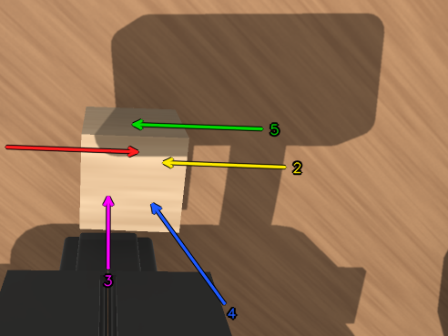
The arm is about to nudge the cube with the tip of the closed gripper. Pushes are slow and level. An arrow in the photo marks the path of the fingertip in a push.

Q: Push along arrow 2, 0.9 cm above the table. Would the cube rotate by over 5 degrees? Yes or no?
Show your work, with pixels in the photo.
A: The push goes from (284, 167) to (164, 162).
In the photo, it goes mostly left.
The center of mass is at (129, 165). Projected to the push's height, it's at (129, 160).
The push's line passes through the center of mass.
Pushing left, through the center of mass, slides it with almost no turn.
Answer: No
